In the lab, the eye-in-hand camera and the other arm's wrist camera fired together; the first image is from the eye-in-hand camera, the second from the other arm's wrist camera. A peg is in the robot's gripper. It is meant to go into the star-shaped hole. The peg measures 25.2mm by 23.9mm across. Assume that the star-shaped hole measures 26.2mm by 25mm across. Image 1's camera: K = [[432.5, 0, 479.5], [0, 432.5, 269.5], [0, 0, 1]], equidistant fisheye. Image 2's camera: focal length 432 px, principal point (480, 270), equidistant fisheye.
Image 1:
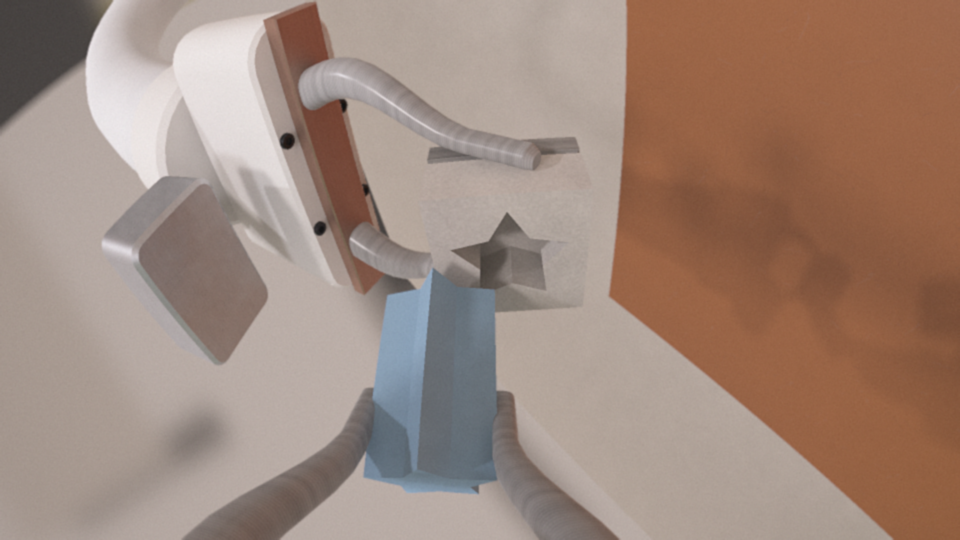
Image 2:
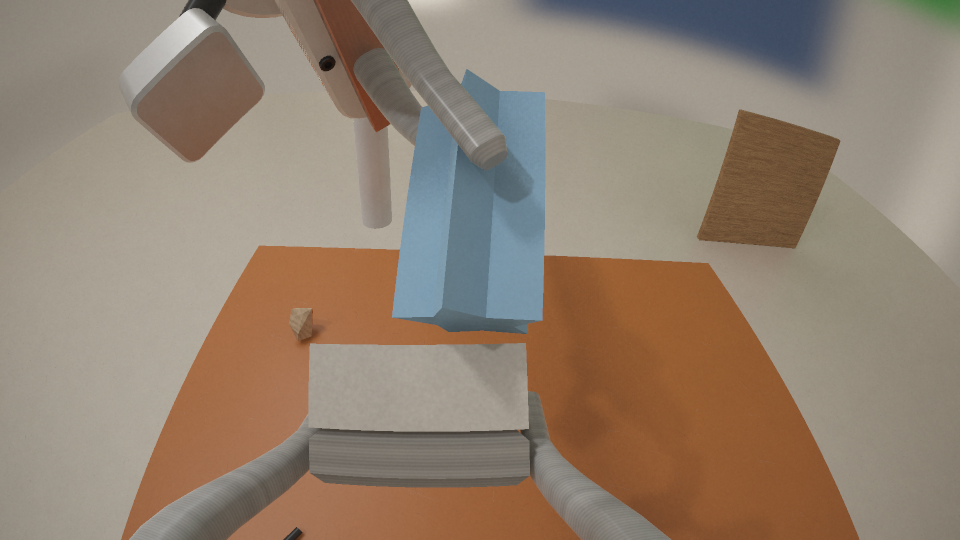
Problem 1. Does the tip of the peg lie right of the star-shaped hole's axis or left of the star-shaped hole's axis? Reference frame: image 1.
left

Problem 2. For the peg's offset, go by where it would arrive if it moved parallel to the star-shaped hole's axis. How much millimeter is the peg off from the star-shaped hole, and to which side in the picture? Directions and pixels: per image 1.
15.4 mm to the left

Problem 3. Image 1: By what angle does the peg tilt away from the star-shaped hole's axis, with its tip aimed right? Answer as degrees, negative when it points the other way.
-0.6

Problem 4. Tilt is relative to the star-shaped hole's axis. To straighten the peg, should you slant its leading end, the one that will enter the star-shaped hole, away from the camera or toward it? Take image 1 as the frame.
away

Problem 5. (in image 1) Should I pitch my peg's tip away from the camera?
Yes.

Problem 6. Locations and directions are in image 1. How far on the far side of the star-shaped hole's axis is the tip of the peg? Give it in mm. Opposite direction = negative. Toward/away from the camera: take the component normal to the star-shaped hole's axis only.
11.2
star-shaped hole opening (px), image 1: (510, 260)
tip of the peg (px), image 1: (442, 302)
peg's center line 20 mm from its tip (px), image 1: (438, 379)
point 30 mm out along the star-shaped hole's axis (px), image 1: (516, 376)
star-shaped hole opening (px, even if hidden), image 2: (424, 354)
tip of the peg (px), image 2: (470, 323)
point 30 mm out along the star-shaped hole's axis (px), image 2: (425, 216)
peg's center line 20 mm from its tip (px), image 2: (478, 213)
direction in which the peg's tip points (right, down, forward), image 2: [-0.07, 0.96, -0.28]
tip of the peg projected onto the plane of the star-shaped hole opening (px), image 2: (470, 344)
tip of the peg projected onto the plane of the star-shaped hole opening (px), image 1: (443, 291)
